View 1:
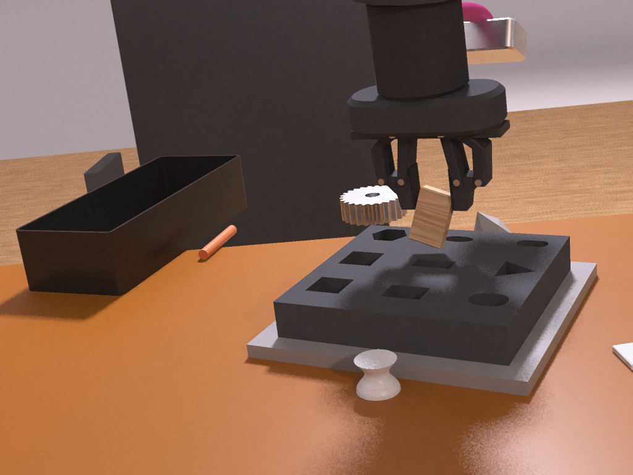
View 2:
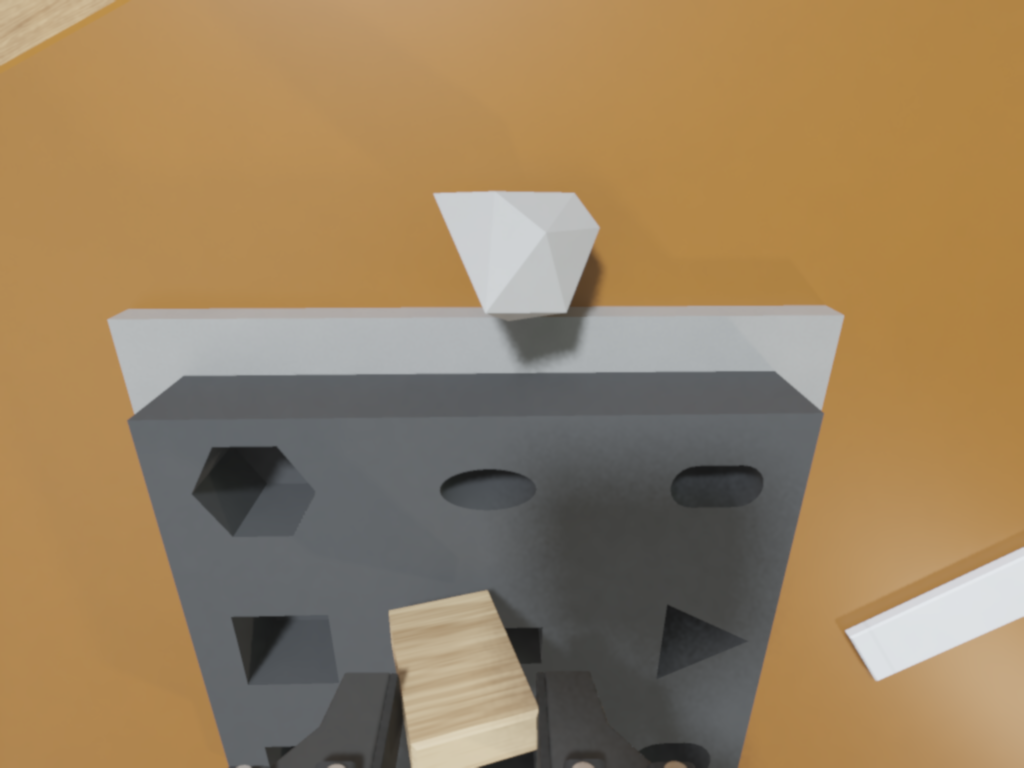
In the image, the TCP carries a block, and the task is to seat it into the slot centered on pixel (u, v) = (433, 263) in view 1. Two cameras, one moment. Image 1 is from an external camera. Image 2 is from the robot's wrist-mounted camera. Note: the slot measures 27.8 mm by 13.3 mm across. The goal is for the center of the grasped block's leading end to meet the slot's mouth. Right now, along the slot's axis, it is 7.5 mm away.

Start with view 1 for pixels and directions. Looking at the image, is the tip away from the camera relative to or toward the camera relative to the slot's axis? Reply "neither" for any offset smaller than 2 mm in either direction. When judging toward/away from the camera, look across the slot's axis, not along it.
away

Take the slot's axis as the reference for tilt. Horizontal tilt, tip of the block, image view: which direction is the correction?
Right

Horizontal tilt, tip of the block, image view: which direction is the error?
Left
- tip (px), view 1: (426, 242)
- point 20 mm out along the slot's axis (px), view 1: (431, 236)
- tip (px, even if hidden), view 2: (439, 614)
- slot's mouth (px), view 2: (490, 646)
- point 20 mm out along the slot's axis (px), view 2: (490, 715)
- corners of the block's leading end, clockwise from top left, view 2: (392, 610), (483, 591), (484, 618), (394, 637)
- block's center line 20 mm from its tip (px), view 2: (456, 674)
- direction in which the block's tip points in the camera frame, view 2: [-0.30, -0.27, 0.92]
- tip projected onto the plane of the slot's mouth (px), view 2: (442, 592)
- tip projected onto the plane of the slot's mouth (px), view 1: (427, 252)
